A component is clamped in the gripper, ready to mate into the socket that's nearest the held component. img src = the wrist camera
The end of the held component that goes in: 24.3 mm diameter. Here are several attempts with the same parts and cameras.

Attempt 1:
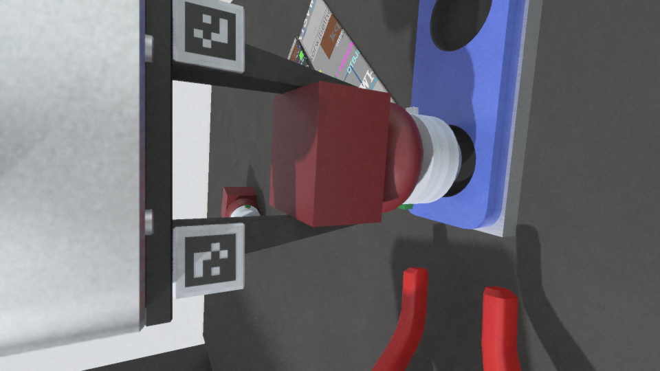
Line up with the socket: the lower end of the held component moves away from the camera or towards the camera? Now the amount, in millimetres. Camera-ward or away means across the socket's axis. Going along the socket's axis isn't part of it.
0 mm

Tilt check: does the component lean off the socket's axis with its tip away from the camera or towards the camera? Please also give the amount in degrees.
0.0°

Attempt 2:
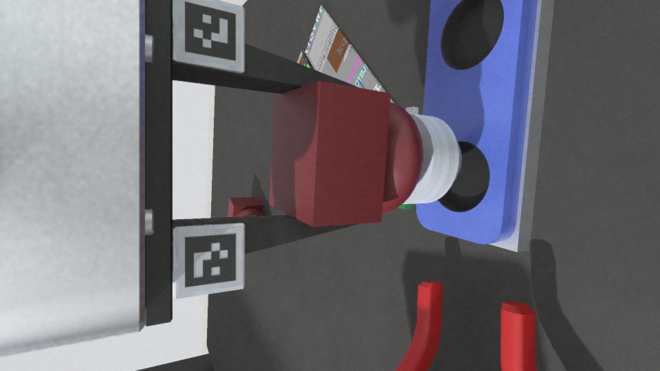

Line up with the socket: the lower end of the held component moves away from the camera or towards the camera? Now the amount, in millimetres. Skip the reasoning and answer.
towards, 1 mm

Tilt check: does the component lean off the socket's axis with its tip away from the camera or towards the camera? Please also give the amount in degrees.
0.0°
